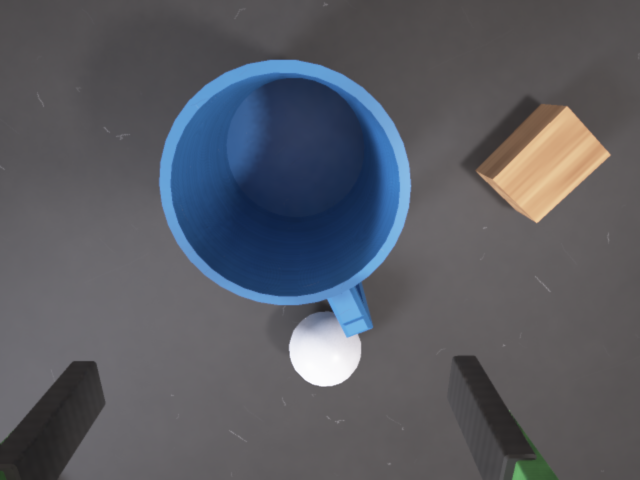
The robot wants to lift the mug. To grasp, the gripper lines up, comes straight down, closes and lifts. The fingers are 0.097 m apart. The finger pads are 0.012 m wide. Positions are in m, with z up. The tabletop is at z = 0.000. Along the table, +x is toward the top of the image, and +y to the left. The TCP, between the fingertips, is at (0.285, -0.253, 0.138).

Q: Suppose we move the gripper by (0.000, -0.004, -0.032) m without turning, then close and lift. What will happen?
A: The fingers miss it, and close on air.

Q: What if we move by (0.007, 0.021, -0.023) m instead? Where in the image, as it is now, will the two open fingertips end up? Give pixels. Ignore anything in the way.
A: (66, 316) and (366, 312)

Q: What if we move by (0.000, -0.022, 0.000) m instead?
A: (183, 381) and (527, 376)

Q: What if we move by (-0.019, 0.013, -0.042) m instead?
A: (129, 349) and (378, 345)

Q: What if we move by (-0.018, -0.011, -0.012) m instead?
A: (164, 401) and (464, 396)

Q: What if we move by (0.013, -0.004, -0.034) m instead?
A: (154, 283) and (435, 280)

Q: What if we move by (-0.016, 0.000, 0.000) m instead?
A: (112, 427) and (442, 422)
